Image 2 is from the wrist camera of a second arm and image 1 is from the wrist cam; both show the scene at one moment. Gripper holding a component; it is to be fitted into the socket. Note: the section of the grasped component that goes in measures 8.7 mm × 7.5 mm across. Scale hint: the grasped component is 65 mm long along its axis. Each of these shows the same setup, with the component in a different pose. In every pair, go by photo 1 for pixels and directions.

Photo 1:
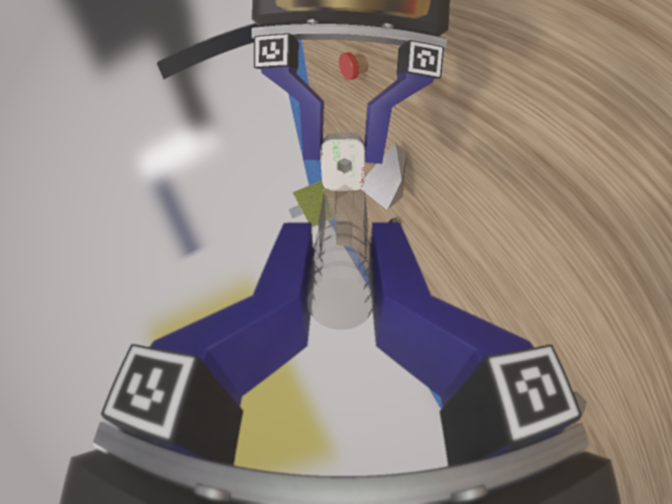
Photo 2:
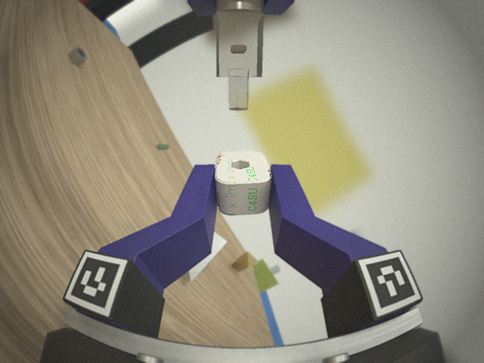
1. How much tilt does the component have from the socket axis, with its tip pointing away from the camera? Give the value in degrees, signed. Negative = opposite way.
-1
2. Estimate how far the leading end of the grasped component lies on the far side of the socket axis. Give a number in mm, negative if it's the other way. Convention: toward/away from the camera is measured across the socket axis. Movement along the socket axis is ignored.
5
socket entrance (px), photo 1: [344, 166]
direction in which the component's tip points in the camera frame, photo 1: [0.04, -0.64, 0.77]
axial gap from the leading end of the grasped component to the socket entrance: 23 mm

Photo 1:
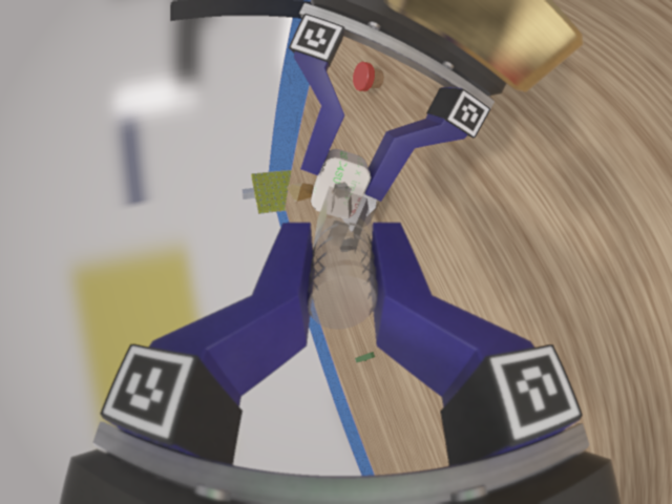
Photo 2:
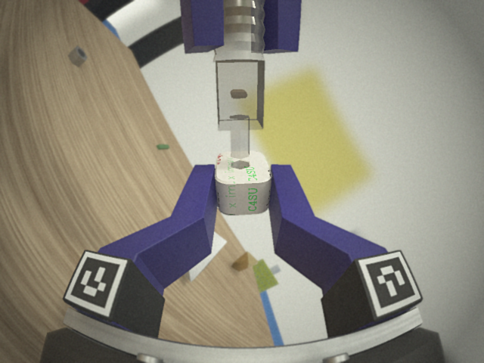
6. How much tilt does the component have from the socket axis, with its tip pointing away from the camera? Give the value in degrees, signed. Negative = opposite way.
0
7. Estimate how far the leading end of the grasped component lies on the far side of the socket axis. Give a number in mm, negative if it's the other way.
0
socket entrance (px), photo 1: [341, 190]
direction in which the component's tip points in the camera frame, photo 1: [0.01, -0.62, 0.78]
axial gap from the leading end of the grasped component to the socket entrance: 4 mm

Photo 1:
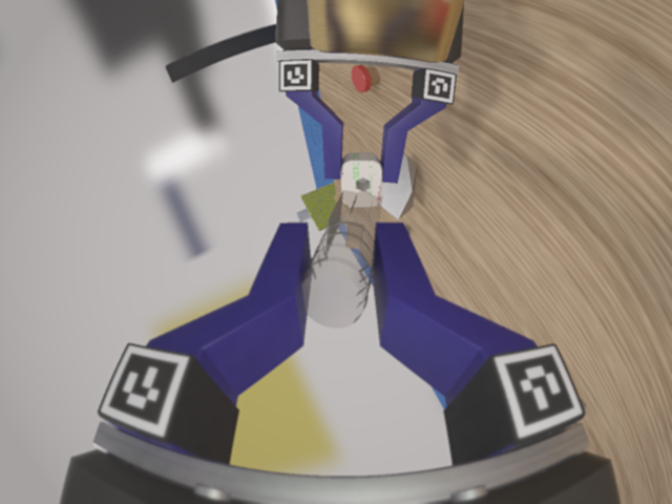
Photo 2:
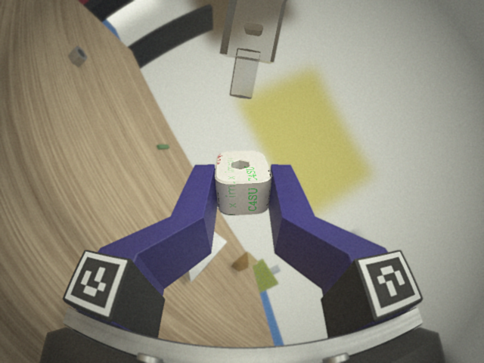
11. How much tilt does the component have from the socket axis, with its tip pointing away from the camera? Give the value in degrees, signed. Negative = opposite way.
2
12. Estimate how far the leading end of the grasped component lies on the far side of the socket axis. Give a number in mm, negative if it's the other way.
-6
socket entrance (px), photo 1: [363, 185]
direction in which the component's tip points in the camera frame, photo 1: [0.22, -0.59, 0.78]
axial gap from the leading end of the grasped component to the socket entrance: 30 mm

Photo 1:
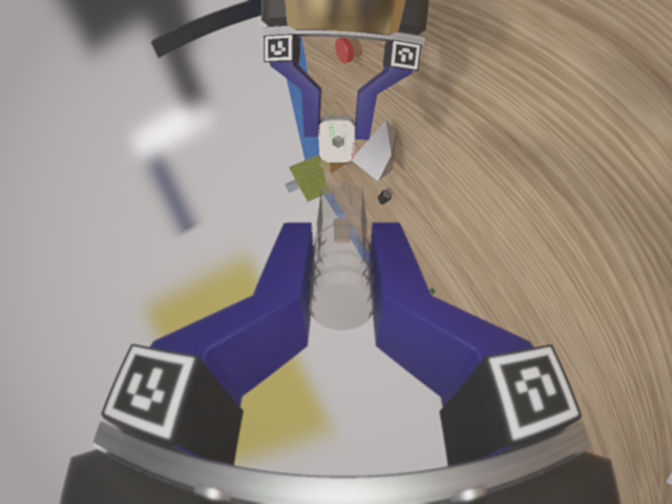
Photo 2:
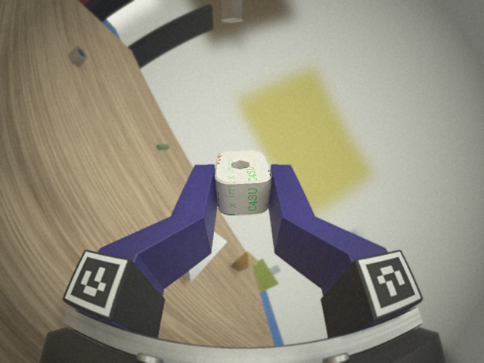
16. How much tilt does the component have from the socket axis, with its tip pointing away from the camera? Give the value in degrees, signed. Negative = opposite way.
1
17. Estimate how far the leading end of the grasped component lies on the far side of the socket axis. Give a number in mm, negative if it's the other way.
1
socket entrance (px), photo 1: [338, 141]
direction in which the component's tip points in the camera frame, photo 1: [0.01, -0.68, 0.73]
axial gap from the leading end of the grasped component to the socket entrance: 59 mm
